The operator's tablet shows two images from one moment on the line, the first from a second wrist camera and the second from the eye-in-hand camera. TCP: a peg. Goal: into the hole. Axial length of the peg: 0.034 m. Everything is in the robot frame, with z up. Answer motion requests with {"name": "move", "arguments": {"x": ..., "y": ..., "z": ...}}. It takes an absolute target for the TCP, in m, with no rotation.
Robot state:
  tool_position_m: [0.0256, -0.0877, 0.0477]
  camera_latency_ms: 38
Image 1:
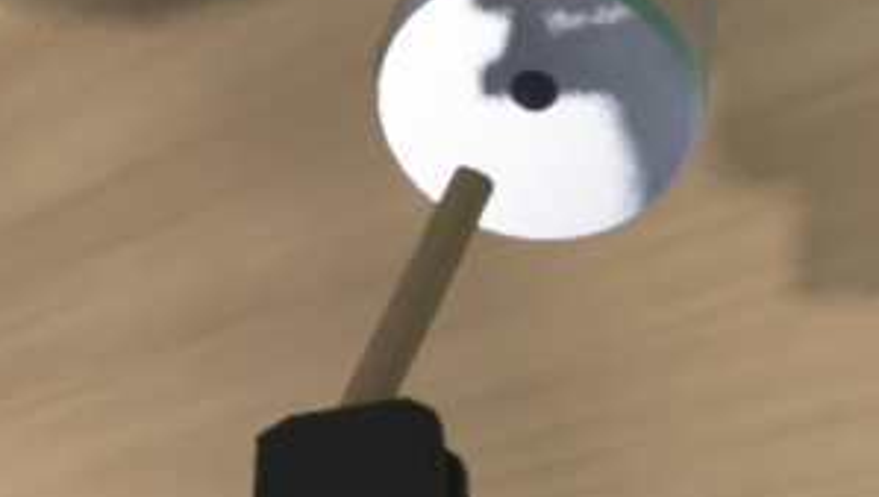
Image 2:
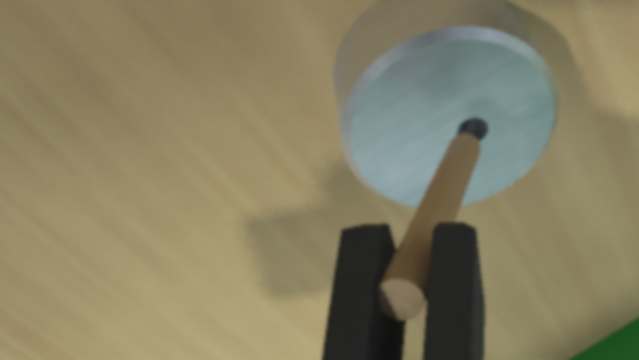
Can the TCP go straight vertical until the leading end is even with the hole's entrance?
{"name": "move", "arguments": {"x": 0.0256, "y": -0.0877, "z": 0.0387}}
